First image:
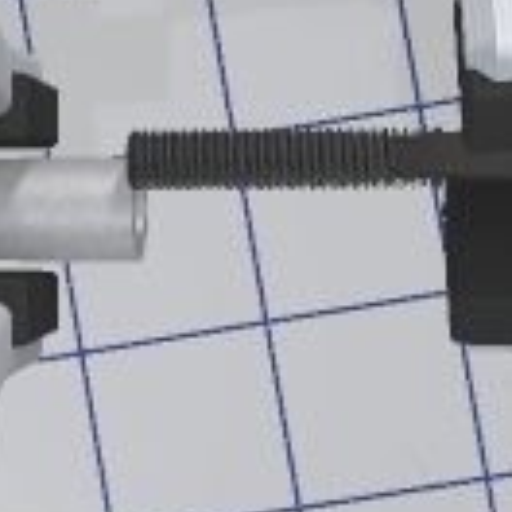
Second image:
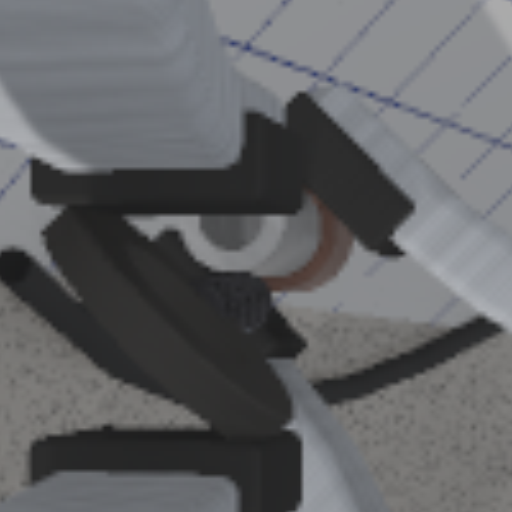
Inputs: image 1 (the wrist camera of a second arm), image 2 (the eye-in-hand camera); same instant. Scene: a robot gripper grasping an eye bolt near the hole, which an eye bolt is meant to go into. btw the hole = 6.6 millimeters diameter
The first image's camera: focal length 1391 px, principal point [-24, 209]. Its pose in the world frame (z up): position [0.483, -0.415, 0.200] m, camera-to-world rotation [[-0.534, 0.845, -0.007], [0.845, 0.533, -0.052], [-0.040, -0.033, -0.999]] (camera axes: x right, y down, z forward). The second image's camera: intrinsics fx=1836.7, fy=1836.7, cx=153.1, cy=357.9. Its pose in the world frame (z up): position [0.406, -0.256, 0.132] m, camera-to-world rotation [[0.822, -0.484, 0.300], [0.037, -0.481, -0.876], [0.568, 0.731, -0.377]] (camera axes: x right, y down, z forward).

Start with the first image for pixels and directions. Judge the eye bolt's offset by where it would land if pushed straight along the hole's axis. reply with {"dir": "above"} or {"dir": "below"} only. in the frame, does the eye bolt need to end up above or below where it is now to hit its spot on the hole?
{"dir": "below"}

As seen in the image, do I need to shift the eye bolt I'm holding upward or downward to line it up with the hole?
downward

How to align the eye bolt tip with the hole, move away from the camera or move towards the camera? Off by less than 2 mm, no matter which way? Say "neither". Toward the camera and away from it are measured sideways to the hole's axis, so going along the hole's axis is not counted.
Away

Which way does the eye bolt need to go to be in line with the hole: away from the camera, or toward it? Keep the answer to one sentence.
It needs to go away from the camera.

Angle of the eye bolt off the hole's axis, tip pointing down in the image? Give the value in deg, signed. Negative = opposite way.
-0.1

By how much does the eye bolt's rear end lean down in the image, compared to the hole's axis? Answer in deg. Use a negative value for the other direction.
0.1

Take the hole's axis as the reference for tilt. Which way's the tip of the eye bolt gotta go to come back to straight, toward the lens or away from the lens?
Toward

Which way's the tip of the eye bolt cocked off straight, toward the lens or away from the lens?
Away
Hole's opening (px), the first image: [139, 209]
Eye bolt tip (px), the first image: [132, 160]
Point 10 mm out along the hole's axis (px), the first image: [239, 209]
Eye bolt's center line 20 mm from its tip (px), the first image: [346, 158]
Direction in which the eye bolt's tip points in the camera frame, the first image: [-0.94, 0.00, 0.34]
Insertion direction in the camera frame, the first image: [-0.96, 0.00, 0.27]
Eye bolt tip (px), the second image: [243, 301]
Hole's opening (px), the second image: [231, 217]
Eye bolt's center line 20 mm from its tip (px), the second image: [208, 311]
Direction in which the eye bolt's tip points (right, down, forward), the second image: [0.21, -0.07, 0.98]
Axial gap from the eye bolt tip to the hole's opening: 0 mm
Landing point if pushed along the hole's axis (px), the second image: [244, 301]
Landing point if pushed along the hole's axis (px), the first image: [128, 160]
